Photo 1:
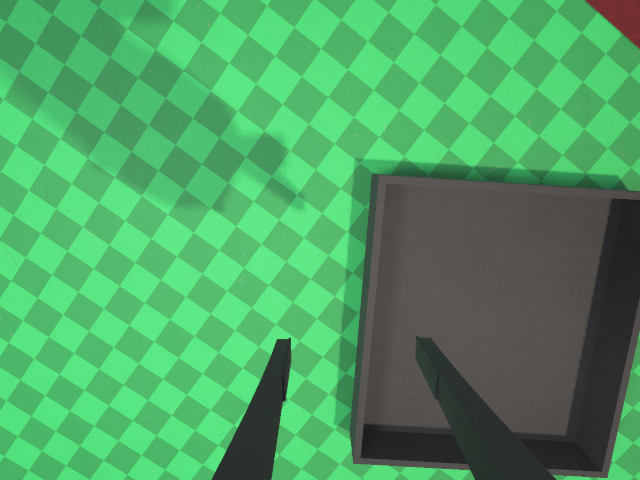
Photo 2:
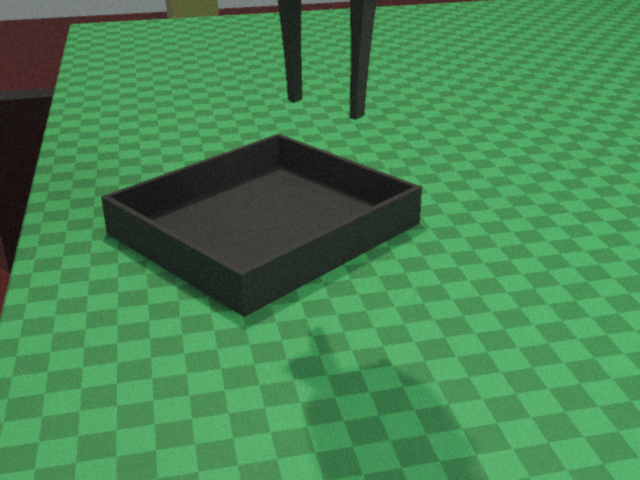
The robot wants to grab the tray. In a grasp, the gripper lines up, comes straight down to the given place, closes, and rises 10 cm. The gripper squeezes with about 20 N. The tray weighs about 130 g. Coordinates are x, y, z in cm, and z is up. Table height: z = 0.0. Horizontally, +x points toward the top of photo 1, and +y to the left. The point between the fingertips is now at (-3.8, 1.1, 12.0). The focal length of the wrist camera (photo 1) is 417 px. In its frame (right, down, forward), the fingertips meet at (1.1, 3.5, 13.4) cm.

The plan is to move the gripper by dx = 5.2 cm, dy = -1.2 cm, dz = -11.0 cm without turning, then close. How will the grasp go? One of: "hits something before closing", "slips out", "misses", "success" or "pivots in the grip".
hits something before closing

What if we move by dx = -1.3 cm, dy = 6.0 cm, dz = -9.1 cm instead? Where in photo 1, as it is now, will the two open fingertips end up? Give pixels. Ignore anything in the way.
(191, 297) and (265, 296)

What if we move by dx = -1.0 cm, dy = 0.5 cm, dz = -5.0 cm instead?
(286, 320) and (377, 319)

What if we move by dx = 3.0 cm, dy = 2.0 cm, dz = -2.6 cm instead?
(239, 241) and (347, 239)

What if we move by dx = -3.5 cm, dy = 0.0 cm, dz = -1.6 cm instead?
(295, 416) and (401, 415)

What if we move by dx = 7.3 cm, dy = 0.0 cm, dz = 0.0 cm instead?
(288, 112) and (426, 110)

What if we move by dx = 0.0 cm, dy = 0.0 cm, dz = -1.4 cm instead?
(293, 331) and (406, 329)

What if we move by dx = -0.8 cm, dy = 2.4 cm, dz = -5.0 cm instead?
(245, 316) and (335, 315)

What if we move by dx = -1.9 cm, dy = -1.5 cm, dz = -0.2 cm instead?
(336, 398) and (455, 396)
